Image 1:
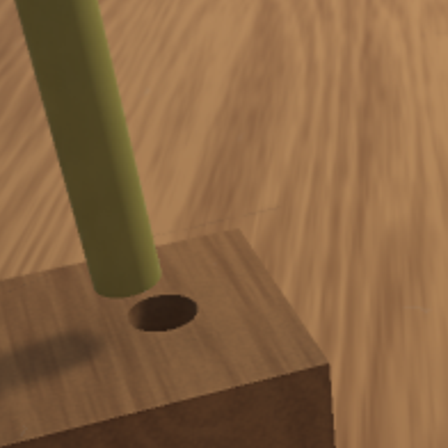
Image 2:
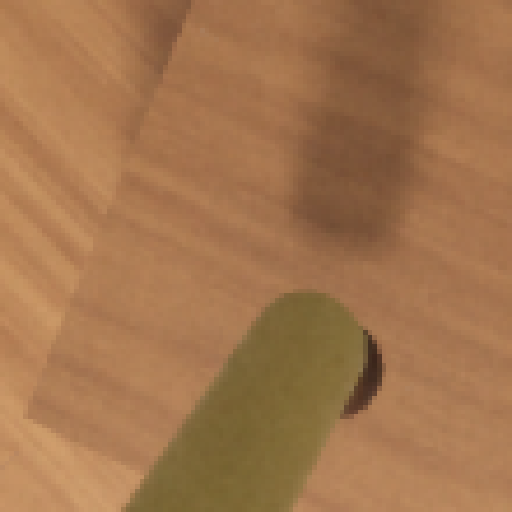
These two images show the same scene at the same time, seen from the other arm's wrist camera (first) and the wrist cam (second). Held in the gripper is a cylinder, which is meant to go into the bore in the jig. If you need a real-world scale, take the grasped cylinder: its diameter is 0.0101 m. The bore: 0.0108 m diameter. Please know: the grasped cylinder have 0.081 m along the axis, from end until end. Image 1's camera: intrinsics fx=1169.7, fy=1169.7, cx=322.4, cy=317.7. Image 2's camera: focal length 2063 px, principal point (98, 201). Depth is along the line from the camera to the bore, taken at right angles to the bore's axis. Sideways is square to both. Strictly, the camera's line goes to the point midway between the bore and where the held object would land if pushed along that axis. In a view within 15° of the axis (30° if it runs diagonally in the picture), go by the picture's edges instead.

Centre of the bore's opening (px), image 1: (162, 312)
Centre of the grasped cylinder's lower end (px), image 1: (127, 278)
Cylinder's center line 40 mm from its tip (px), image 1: (59, 14)
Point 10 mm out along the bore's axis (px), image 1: (153, 255)
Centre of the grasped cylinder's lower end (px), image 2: (307, 347)
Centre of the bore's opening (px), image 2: (323, 365)
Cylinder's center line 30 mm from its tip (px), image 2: (233, 472)
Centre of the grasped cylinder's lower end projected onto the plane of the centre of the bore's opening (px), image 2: (324, 314)
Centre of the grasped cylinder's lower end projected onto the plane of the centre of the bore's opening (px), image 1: (135, 325)
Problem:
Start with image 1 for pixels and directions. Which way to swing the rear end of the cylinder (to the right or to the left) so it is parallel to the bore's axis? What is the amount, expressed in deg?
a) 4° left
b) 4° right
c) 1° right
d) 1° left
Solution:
b
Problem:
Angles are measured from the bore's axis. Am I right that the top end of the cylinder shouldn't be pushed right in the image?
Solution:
No
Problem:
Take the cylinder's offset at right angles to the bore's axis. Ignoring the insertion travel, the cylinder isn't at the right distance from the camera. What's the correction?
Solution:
Move it farther from the camera.
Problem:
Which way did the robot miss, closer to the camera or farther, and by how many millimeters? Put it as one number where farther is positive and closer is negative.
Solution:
-2.5 mm
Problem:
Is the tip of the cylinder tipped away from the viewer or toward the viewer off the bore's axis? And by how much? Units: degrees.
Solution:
Away, 2°
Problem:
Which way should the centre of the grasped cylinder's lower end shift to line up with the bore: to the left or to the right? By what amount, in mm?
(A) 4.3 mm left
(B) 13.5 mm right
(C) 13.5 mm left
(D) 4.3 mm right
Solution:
D
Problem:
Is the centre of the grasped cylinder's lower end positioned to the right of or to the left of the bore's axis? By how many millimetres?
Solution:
Left, 4.3 mm
